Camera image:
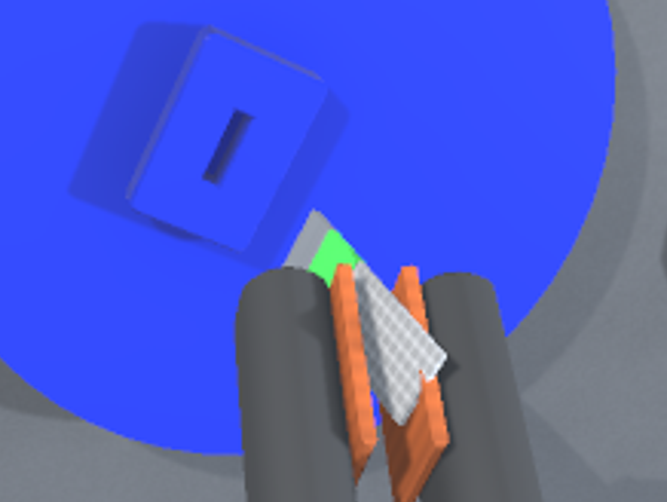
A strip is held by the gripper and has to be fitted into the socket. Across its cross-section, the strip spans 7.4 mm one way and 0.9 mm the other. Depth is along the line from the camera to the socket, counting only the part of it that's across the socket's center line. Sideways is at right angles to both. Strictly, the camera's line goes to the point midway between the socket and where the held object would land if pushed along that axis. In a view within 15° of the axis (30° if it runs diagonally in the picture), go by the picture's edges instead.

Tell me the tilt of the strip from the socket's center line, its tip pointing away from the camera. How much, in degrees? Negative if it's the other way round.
-13.5

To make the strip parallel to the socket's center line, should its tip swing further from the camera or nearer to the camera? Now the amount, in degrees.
13.5 degrees further

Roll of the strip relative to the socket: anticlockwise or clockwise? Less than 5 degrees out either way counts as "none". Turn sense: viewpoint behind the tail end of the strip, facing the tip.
none

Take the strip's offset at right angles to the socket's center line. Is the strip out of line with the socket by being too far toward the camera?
No

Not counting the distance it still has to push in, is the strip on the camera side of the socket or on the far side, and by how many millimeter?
On the far side, 5 mm.

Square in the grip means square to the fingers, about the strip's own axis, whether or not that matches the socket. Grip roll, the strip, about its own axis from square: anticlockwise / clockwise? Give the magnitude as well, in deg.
20.8 degrees clockwise

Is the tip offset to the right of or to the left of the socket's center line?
right

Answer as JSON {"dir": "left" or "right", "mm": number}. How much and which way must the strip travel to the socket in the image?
{"dir": "left", "mm": 3}

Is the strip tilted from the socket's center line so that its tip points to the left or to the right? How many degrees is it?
8.1 degrees left

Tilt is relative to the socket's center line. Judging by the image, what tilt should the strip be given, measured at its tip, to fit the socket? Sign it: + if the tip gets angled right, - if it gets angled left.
8.1°

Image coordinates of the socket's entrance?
[226, 149]

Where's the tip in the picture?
[299, 242]

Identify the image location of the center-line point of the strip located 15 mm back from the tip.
[366, 323]

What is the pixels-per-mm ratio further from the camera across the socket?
8.3

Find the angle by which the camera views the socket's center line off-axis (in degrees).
20.0

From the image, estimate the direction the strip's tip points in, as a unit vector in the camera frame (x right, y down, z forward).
[-0.31, -0.61, 0.73]

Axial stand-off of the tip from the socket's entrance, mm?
21 mm

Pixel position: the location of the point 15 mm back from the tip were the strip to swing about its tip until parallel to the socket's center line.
[332, 306]

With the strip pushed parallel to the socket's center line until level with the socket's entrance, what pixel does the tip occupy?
[263, 173]
